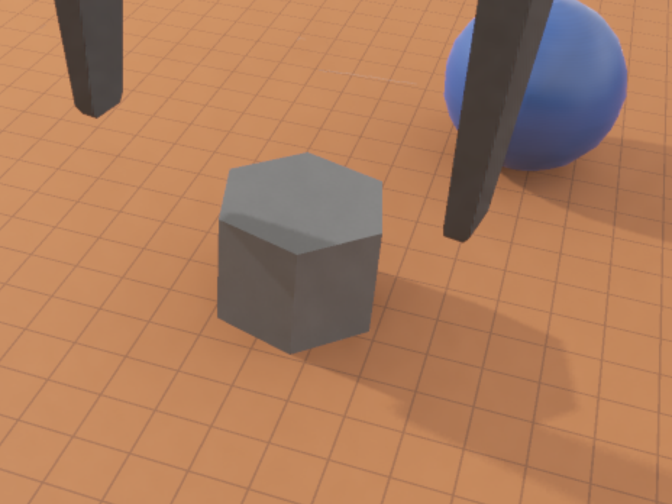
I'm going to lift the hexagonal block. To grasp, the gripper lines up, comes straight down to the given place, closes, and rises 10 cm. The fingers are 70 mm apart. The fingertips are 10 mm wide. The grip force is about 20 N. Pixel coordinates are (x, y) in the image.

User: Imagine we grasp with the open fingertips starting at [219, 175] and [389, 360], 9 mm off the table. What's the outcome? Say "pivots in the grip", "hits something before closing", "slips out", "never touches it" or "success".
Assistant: success
